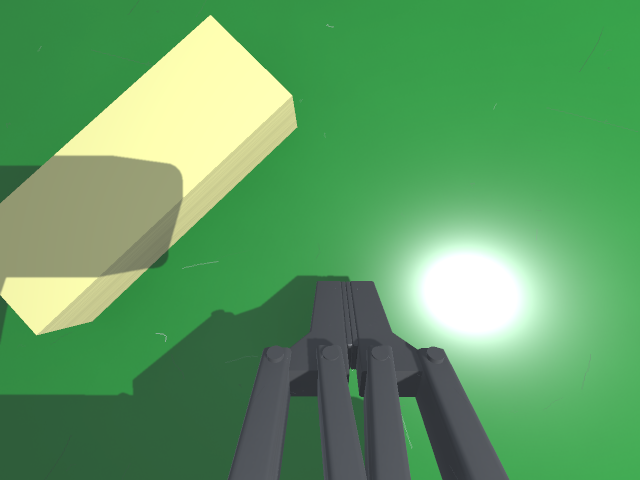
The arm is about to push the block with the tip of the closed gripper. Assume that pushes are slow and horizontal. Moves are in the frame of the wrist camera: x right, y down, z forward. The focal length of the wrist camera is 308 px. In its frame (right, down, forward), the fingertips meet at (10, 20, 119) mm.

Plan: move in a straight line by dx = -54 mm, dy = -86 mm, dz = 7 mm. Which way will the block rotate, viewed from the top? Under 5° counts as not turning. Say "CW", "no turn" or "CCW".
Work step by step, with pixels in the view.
The push goes from (344, 292) to (211, 77).
In the view, it goes mostly up.
The center of mass is at (147, 178).
The push's line passes right of the center of mass.
Pushing up, right of the center of mass, turns it counterclockwise.
Answer: CCW

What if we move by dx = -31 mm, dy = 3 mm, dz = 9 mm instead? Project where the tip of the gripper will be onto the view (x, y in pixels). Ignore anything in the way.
(267, 296)

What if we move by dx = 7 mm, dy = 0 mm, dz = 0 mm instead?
(363, 292)

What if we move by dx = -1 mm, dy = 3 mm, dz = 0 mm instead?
(341, 300)
